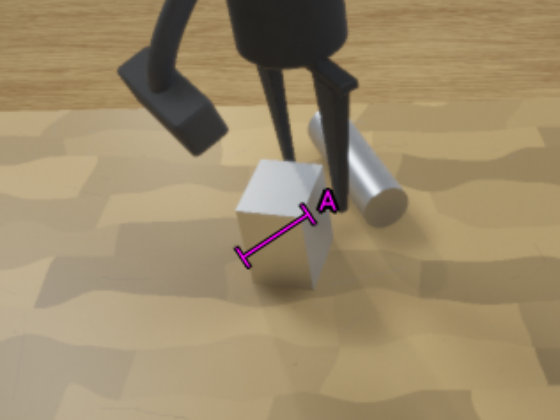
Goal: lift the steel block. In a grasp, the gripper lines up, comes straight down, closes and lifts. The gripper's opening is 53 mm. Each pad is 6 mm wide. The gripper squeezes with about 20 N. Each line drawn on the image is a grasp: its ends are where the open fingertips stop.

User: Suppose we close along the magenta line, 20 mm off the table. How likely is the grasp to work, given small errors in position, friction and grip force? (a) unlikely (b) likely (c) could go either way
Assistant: a
